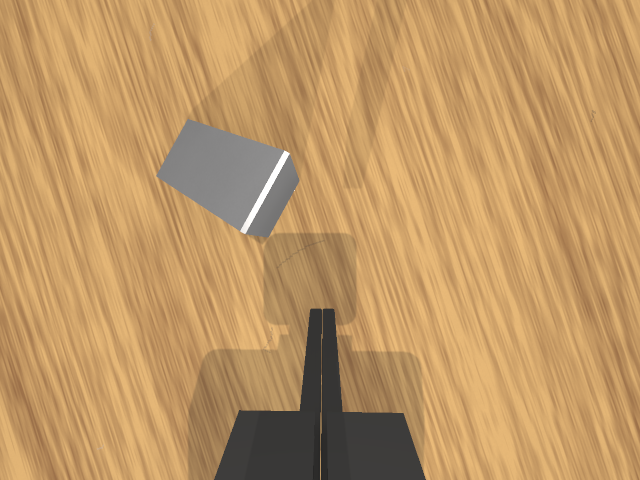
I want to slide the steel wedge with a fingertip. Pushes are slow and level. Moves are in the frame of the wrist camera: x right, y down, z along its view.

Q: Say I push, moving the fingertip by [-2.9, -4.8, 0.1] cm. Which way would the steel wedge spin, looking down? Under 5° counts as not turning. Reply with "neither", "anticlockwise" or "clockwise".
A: neither

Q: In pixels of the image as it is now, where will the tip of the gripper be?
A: [241, 200]

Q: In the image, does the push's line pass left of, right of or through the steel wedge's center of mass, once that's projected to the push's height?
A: Through it
